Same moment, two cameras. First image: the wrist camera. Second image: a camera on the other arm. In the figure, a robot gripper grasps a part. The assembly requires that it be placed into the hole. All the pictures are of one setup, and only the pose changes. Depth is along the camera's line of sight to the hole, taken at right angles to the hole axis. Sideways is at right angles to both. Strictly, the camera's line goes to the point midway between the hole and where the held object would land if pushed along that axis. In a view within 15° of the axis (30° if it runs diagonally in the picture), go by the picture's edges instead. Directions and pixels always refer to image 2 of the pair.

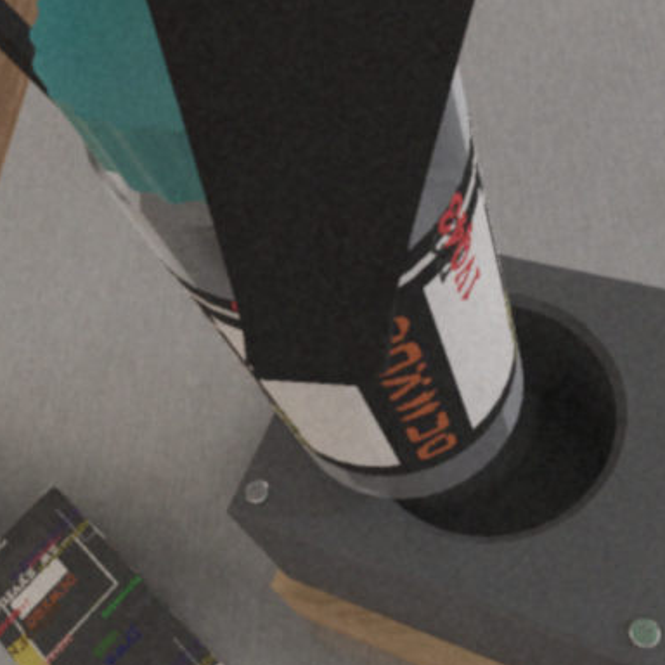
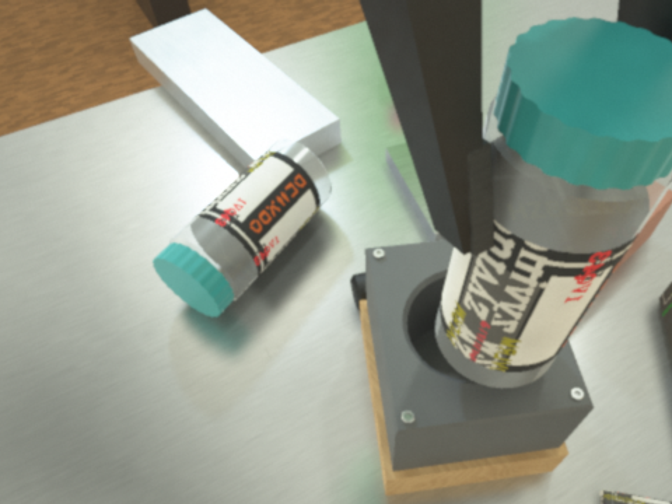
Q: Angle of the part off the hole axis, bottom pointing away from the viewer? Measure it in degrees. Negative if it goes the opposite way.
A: -2

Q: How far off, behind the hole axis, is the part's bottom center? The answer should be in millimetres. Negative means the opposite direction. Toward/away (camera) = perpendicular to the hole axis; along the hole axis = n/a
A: -9

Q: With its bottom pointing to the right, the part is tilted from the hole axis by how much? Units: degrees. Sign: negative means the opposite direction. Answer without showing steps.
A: -2
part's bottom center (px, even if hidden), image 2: [494, 335]
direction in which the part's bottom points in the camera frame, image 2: [-0.06, 0.52, 0.85]
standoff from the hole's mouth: 9 mm

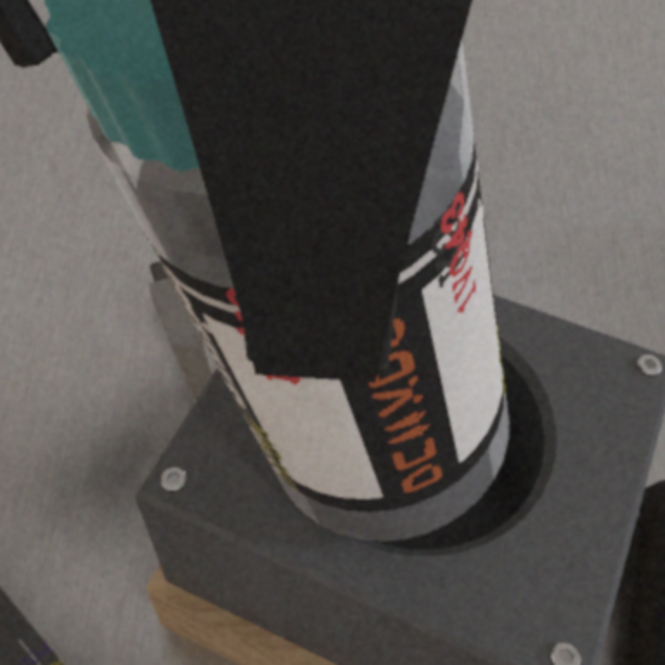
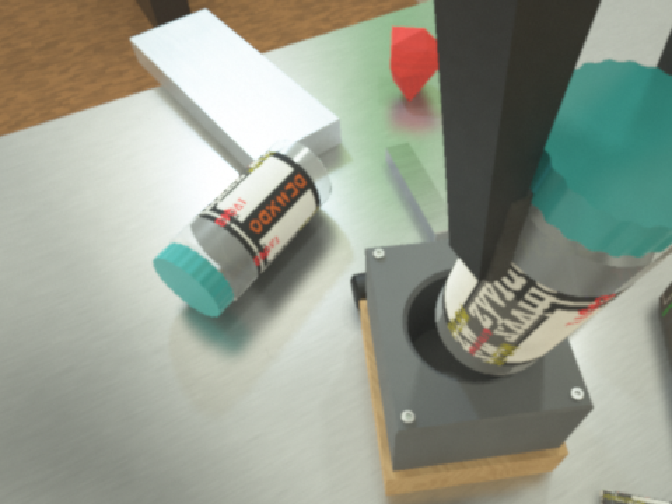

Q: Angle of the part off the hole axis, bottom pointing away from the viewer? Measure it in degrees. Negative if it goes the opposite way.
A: 9

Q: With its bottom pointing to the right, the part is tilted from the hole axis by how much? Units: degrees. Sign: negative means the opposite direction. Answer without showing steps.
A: -9
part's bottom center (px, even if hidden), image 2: [491, 320]
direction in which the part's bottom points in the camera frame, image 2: [-0.11, 0.34, 0.94]
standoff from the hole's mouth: 5 mm

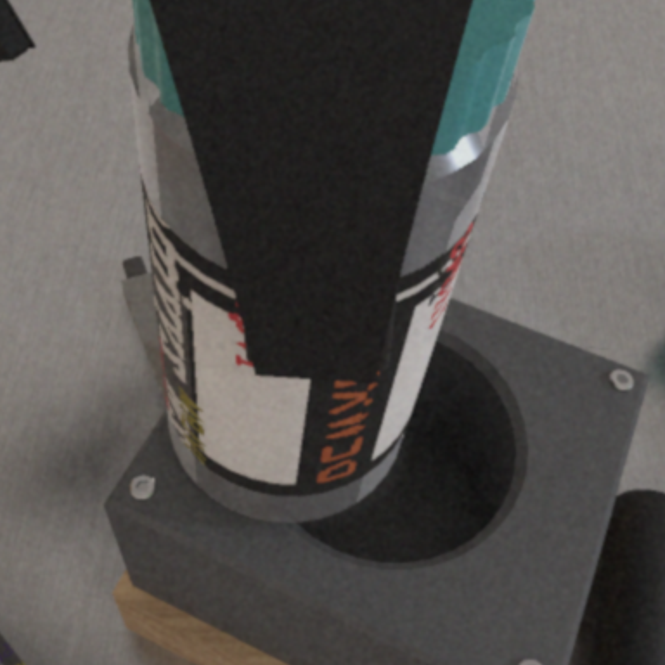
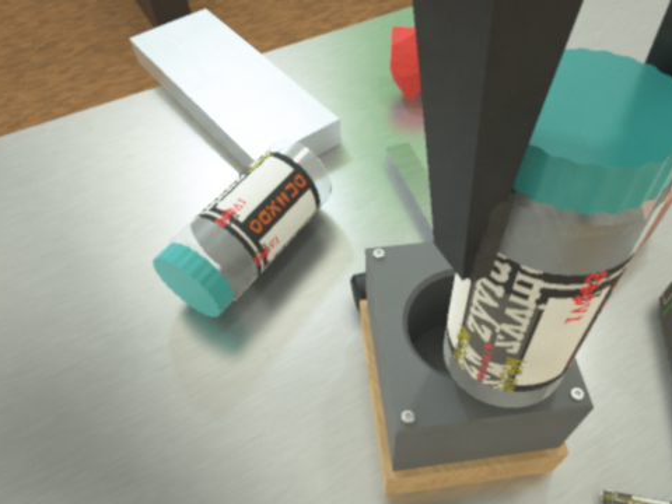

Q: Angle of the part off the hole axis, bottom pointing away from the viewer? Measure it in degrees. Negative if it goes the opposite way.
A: -2

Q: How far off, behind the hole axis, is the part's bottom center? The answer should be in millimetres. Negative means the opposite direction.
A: -13

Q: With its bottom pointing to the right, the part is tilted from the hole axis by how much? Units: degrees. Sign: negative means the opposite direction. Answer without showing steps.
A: 1
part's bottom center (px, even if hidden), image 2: [503, 355]
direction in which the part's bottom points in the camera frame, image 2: [-0.01, 0.55, 0.84]
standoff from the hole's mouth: 4 mm

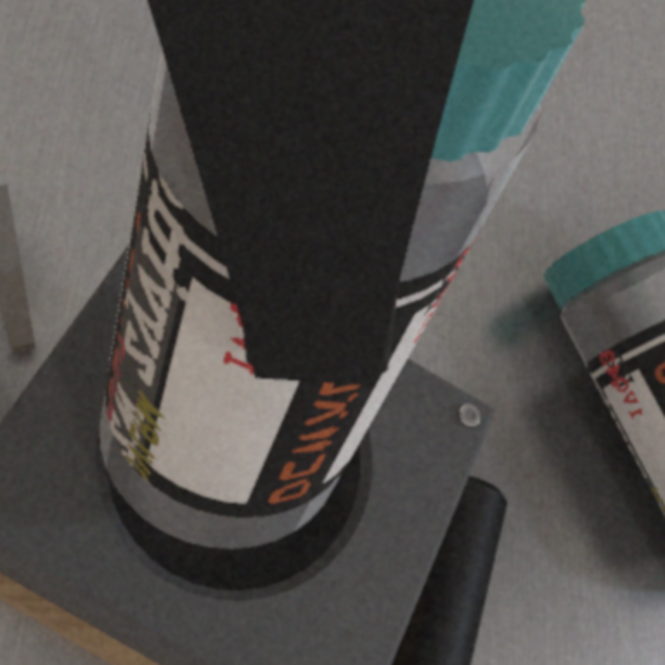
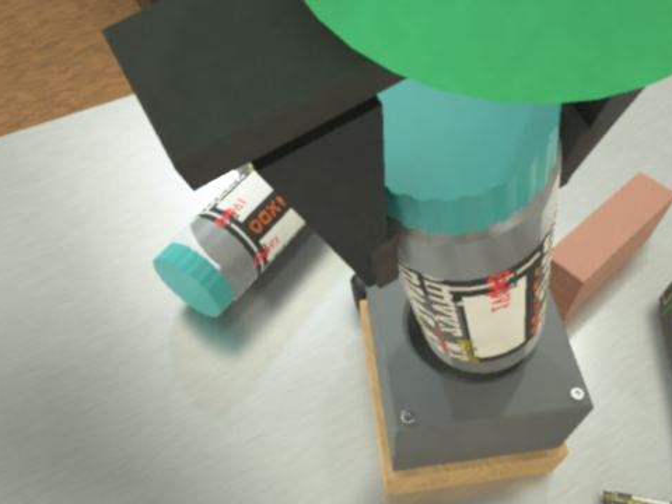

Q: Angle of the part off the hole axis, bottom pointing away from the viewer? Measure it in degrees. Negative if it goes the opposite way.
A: 12

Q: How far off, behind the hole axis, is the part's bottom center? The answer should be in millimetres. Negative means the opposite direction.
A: -3

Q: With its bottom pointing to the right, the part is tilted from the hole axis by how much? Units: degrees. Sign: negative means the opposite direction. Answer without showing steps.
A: 10
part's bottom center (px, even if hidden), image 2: [482, 317]
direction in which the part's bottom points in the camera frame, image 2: [0.22, 0.37, 0.90]
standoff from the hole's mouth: 10 mm

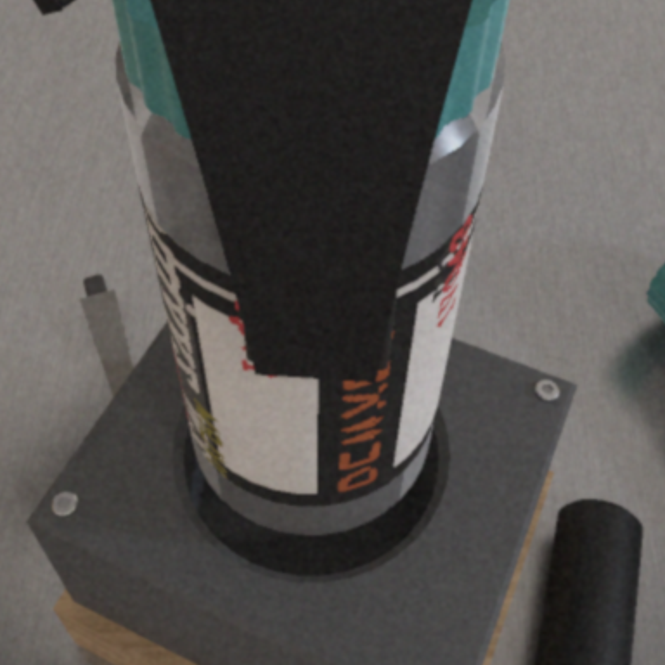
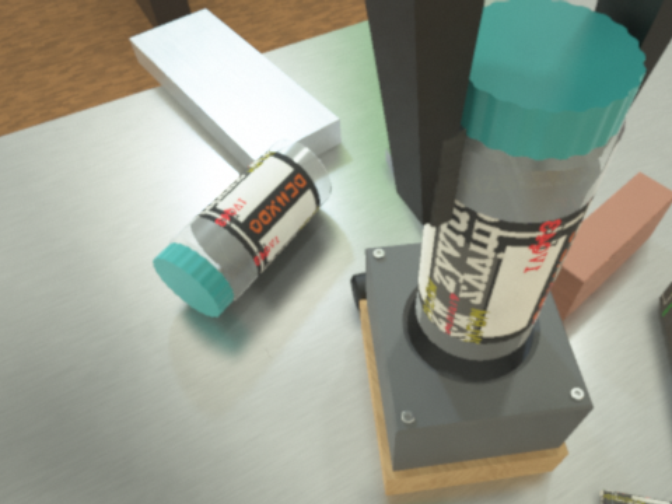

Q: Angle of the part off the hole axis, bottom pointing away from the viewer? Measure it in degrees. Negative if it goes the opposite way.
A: 0

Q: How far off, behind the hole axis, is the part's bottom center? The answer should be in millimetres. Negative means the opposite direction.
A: 0

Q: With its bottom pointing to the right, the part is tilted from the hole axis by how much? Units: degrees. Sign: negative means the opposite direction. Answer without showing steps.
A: 0
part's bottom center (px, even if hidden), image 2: [473, 311]
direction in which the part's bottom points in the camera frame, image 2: [-0.01, 0.51, 0.86]
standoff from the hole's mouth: 8 mm
